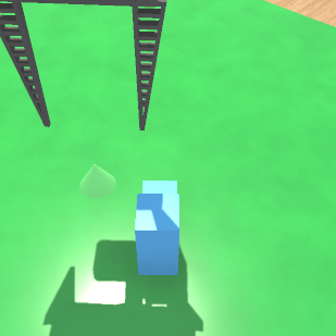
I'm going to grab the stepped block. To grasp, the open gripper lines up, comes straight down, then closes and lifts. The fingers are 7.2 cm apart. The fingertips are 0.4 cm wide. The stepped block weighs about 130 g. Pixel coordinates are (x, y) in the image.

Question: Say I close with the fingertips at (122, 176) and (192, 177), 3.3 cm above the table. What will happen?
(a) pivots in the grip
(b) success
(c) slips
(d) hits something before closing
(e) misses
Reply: e
